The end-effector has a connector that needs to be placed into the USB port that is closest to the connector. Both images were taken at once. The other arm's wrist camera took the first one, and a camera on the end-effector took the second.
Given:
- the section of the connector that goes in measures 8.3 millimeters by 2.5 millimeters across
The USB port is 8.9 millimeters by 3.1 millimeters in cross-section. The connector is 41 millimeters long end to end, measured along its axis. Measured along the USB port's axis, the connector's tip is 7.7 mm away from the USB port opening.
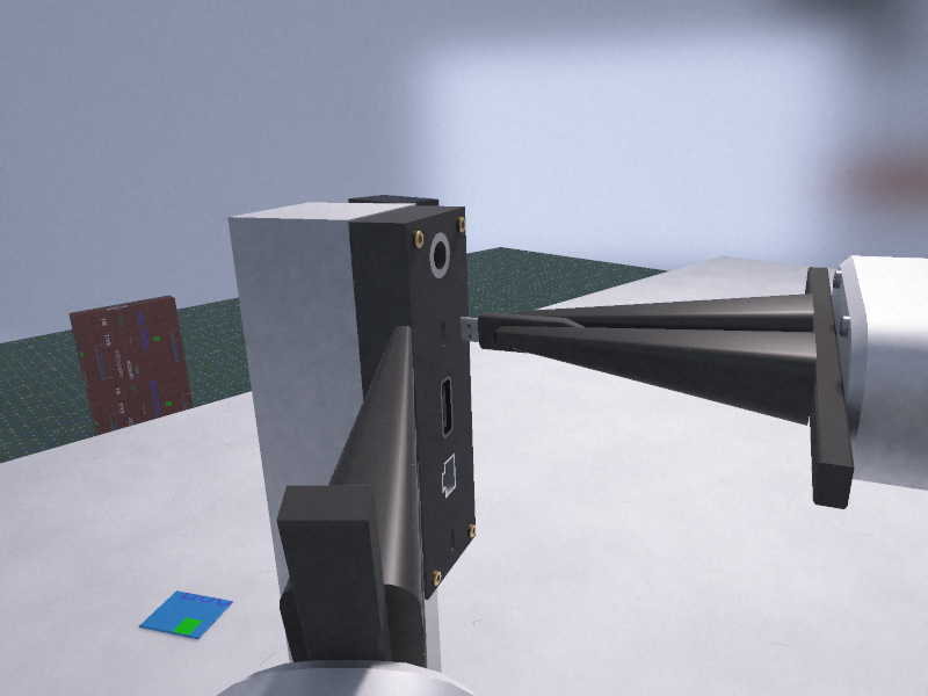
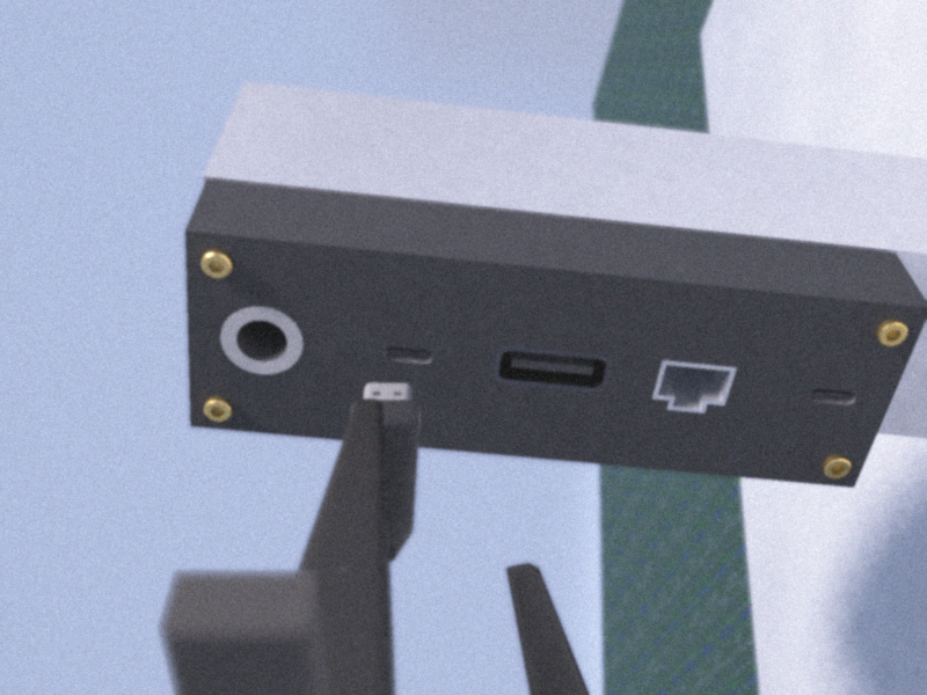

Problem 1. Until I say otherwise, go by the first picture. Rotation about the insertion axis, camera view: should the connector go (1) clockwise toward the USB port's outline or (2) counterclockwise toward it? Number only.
1
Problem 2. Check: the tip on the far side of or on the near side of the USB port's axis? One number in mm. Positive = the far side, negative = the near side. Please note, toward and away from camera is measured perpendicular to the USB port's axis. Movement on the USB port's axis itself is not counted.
-2.8
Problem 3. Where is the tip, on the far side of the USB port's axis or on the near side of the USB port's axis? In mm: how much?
Near side, 2.8 mm
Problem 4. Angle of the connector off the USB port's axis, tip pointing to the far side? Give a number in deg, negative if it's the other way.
0
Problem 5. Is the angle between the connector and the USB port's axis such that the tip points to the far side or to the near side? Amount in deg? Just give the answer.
0°
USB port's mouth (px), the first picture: (443, 334)
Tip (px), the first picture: (461, 328)
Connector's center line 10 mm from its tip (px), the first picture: (490, 331)
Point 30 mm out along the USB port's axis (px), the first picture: (528, 342)
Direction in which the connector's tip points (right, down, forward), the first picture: [-0.91, -0.09, 0.39]
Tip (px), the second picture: (388, 388)
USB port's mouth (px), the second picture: (408, 355)
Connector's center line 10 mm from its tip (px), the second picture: (384, 423)
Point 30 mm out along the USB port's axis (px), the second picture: (400, 463)
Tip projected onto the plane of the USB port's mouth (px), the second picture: (390, 362)
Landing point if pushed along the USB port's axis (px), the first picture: (440, 326)
